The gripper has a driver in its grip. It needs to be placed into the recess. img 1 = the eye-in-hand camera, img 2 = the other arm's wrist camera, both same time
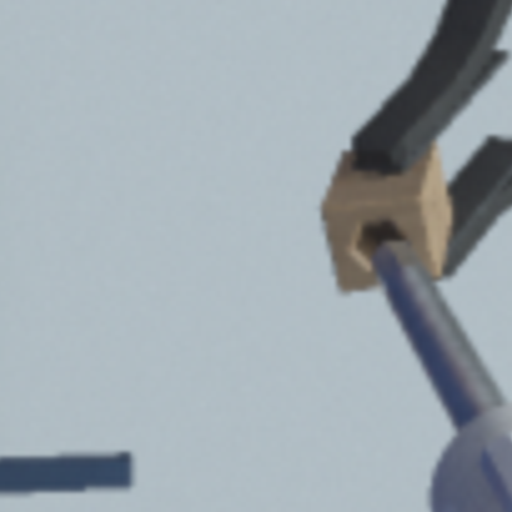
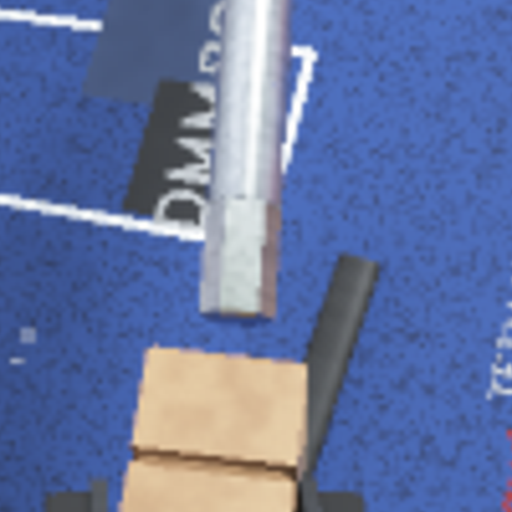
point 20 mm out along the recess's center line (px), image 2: (255, 194)
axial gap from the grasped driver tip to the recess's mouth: 6 mm

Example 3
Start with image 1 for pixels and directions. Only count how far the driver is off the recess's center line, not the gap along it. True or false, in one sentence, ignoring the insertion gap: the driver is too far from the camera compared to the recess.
False, it is not too far from the camera.
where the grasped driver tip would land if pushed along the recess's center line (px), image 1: (397, 243)
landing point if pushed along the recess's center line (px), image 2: (228, 379)
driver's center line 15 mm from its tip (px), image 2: (247, 152)

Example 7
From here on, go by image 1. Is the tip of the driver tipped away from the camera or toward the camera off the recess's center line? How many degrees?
6.5° away

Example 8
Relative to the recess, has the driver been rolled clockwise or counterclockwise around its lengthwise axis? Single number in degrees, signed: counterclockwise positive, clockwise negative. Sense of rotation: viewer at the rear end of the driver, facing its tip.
-23.5

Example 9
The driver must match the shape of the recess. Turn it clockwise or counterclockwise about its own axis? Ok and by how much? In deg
23.5° counterclockwise
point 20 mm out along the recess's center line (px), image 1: (361, 309)
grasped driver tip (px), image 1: (392, 259)
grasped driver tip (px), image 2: (236, 321)
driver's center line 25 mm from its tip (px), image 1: (436, 337)
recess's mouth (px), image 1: (379, 245)
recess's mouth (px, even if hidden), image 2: (229, 393)
